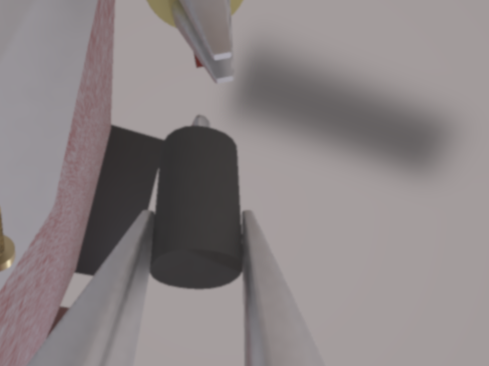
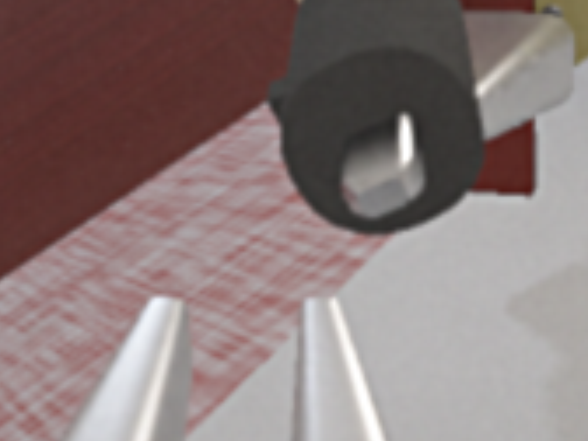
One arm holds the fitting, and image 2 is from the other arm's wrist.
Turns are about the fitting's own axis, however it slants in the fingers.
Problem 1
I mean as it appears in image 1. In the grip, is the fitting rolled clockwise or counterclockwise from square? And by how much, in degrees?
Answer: clockwise, 22 degrees
